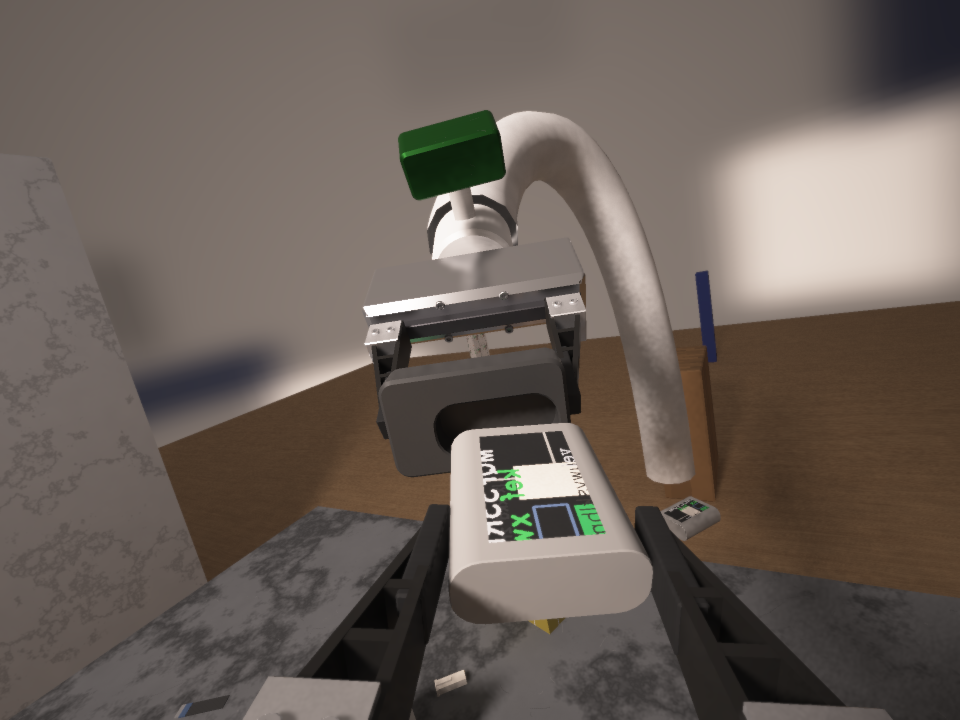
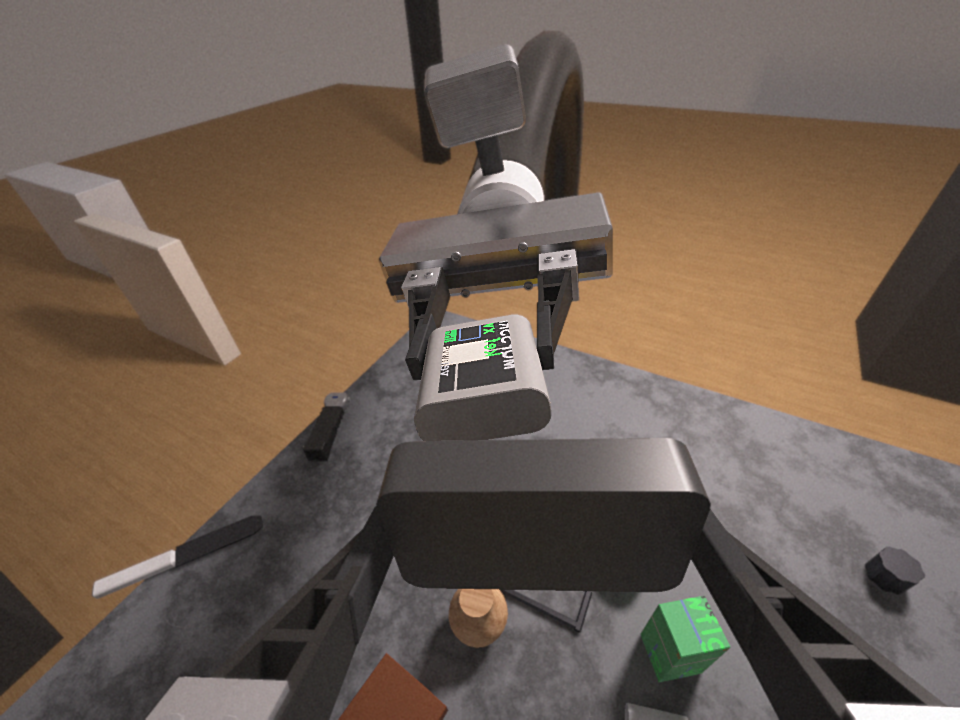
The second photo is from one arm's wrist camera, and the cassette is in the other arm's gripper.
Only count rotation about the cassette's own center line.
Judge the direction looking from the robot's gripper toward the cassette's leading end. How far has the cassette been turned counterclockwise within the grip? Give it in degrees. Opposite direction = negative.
-1
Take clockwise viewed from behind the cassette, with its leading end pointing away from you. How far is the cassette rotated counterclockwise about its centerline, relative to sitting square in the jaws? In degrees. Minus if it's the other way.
-1
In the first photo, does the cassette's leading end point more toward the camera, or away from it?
away
